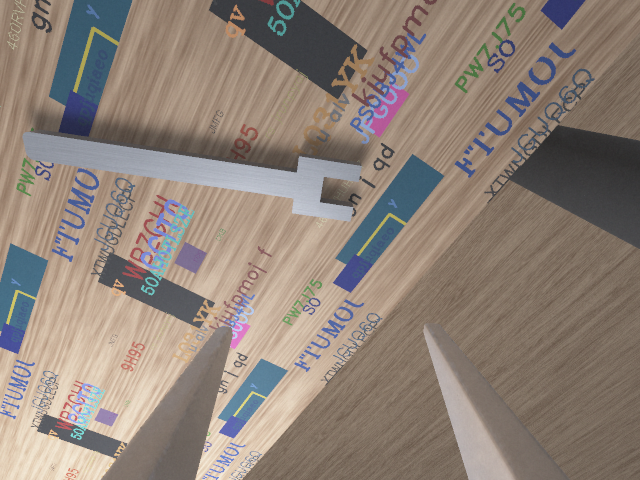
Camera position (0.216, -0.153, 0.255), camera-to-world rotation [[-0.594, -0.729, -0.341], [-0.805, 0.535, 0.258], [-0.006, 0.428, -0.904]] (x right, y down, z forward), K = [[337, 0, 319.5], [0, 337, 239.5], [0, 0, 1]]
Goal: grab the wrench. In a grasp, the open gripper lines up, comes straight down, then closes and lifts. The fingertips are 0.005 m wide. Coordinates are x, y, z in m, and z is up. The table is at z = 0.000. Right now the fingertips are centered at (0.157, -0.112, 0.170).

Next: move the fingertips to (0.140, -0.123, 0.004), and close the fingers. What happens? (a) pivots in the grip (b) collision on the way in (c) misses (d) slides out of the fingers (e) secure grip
b

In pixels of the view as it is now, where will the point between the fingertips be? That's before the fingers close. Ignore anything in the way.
(348, 194)

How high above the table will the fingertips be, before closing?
0.004 m

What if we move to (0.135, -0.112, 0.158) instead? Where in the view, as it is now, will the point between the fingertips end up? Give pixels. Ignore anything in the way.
(361, 347)
